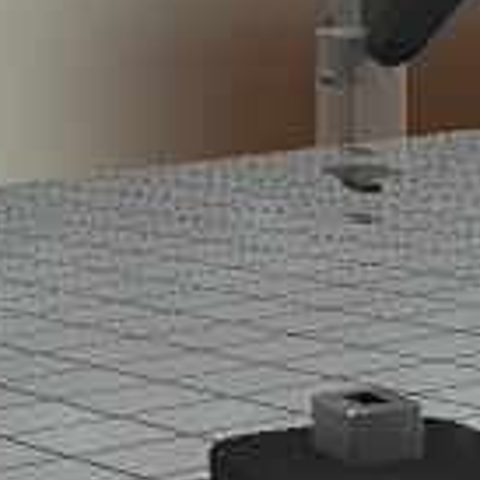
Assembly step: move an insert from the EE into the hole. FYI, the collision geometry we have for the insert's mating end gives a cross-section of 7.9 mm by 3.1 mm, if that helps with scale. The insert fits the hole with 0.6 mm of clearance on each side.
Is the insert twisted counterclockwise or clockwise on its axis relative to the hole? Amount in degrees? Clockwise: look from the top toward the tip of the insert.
Hard to tell from this view: probably between 20° clockwise and 11° counterclockwise. A closer look or another angle would help.
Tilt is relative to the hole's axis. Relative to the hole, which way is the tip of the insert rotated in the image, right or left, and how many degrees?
Left, 2 degrees
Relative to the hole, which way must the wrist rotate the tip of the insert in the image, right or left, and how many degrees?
Right, 2 degrees
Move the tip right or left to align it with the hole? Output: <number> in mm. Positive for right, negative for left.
-0.7
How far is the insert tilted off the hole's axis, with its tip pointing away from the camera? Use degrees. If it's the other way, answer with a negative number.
+4
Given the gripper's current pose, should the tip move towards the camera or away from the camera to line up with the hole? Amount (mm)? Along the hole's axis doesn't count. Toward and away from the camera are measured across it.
Unclear from this view: somewhere between 1.0 mm towards and 11.0 mm away. I'd look again from closer, or from another side.
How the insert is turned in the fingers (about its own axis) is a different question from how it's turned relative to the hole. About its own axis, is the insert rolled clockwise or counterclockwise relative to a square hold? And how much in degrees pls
Hard to tell from this view: somewhere between 25° clockwise and 6° counterclockwise. I'd look again from closer, or from another side.
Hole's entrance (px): (365, 398)
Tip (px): (362, 218)
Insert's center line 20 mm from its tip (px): (361, 81)
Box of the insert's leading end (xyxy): [342, 212, 382, 223]
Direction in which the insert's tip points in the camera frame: [0.01, 0.98, 0.20]
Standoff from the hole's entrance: 27.1 mm
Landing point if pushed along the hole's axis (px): (370, 400)
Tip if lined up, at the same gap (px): (357, 217)
